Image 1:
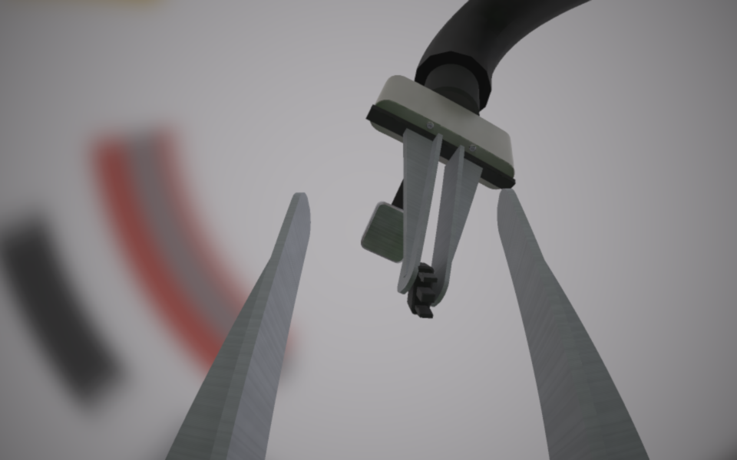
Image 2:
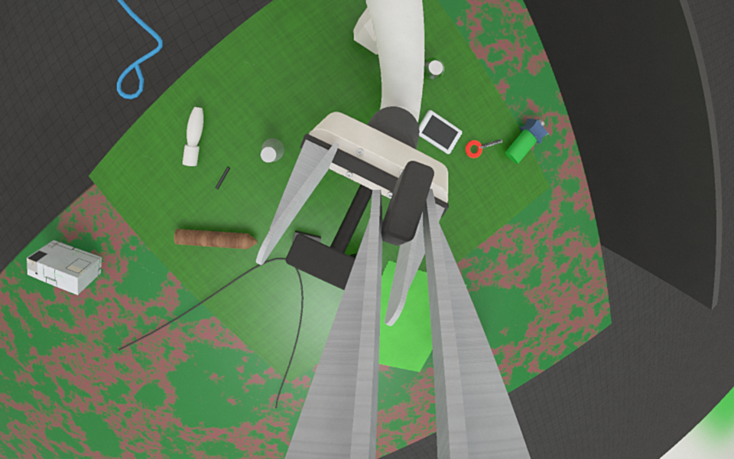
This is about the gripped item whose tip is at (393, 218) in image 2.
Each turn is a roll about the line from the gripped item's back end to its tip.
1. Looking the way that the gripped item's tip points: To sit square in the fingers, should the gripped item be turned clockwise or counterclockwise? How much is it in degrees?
20° counterclockwise
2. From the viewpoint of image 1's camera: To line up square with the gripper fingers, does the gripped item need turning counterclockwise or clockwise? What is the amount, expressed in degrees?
20° clockwise
